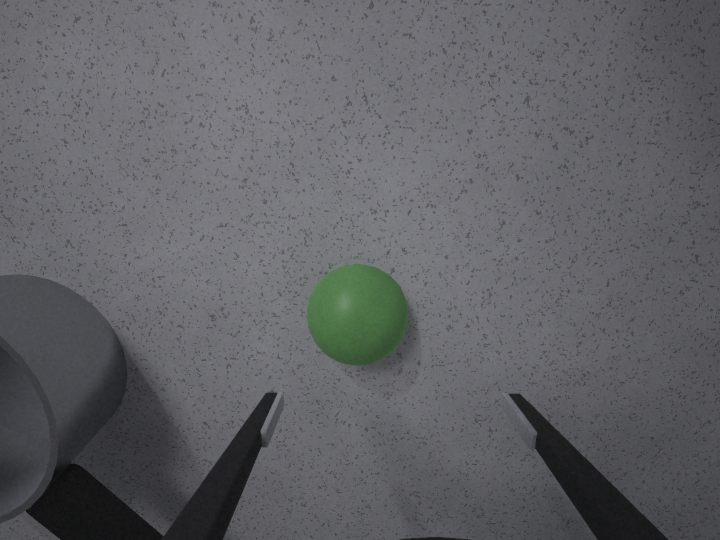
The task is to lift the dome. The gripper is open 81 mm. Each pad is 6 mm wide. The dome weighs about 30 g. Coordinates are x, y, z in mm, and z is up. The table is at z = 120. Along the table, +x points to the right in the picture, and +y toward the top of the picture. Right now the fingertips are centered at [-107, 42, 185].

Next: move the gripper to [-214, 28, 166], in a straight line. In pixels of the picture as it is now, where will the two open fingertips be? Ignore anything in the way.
[60, 396] and [238, 397]

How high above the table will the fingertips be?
46 mm

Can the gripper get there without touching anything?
No
